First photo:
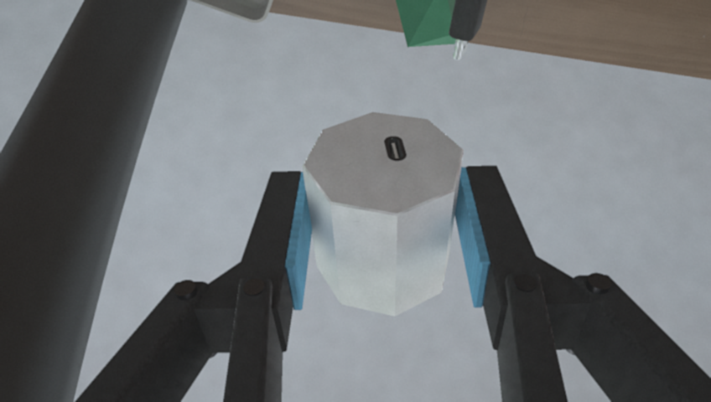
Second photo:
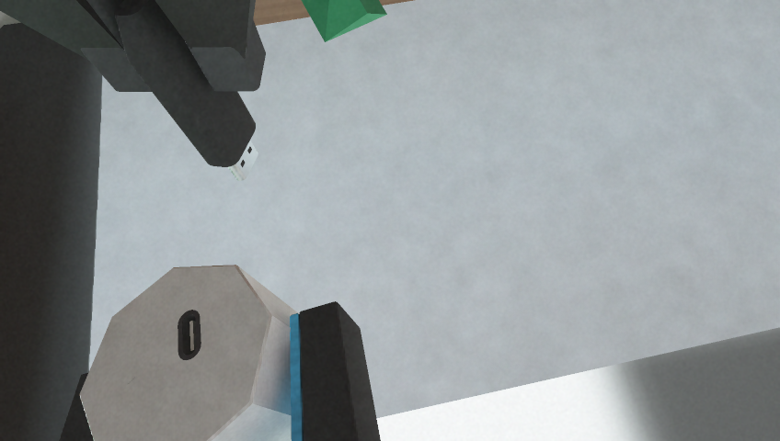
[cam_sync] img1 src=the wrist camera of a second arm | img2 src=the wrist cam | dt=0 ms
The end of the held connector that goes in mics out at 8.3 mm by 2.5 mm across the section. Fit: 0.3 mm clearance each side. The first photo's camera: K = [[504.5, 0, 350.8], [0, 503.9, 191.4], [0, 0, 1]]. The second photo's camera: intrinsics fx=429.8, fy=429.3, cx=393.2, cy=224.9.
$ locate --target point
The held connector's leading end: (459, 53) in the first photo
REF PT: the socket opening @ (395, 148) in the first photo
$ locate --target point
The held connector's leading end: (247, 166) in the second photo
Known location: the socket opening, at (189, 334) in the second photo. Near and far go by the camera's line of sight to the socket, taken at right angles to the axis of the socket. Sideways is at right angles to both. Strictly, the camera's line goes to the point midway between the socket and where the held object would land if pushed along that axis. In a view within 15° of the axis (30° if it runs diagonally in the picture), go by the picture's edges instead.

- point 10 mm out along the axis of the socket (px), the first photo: (395, 117)
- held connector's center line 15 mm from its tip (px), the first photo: (470, 3)
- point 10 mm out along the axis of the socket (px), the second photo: (154, 318)
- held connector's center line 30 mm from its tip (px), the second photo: (165, 42)
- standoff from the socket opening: 11.9 mm
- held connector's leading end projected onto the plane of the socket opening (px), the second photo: (274, 197)
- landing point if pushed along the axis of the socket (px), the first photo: (455, 89)

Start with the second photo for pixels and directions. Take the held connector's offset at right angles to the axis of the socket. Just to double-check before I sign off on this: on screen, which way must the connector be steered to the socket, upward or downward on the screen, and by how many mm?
Downward, 33.7 mm

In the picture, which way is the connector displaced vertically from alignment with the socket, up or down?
Up

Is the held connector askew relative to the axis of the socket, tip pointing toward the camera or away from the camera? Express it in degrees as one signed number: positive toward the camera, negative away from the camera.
-4

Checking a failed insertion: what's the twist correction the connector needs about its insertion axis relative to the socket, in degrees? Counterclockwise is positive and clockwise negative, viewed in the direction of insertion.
31°

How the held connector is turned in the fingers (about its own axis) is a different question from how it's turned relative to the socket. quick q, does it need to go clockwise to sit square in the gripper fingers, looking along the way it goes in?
no

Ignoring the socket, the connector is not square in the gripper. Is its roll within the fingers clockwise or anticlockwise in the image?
Clockwise

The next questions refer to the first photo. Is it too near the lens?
No

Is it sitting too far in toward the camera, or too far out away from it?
Too far out away from it
